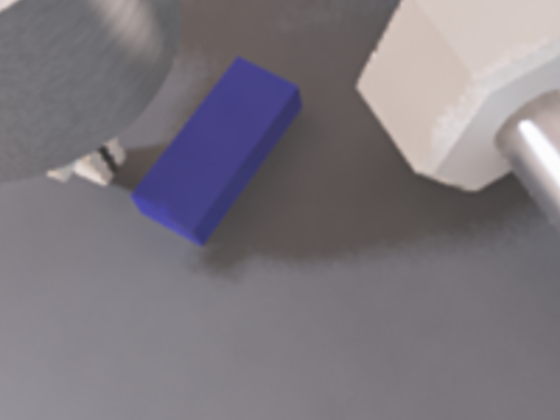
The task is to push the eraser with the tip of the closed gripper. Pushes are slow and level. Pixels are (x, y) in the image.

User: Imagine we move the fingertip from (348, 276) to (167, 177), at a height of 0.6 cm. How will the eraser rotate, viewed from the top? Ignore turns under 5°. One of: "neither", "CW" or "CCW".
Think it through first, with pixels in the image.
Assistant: In the image, it goes mostly left.
The center of mass is at (220, 149).
The push's line passes below the center of mass.
Pushing left, below the center of mass, turns it clockwise.
Answer: CW
